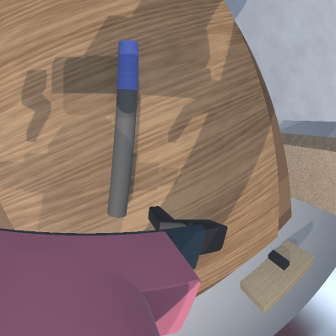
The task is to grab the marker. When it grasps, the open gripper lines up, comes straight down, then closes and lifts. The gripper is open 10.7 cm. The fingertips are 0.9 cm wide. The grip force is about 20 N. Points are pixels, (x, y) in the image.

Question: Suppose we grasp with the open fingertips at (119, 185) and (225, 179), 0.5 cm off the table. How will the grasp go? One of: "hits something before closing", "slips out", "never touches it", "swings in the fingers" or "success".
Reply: hits something before closing
